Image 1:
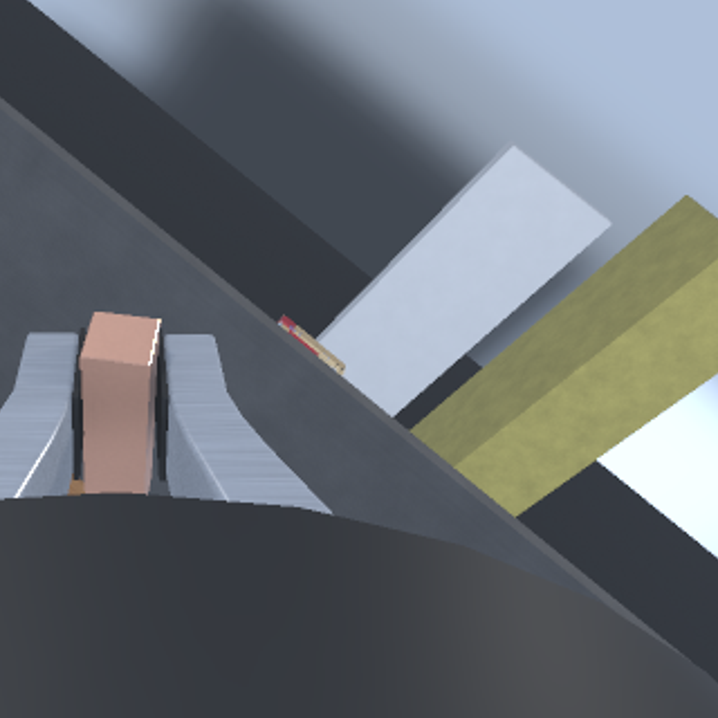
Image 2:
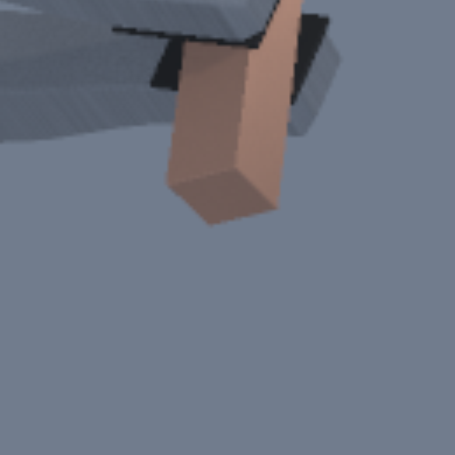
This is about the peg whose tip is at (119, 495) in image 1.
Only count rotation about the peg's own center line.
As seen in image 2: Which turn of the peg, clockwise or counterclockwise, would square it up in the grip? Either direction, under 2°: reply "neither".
clockwise
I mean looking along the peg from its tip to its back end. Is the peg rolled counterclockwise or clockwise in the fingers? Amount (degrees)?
counterclockwise, 9.6°
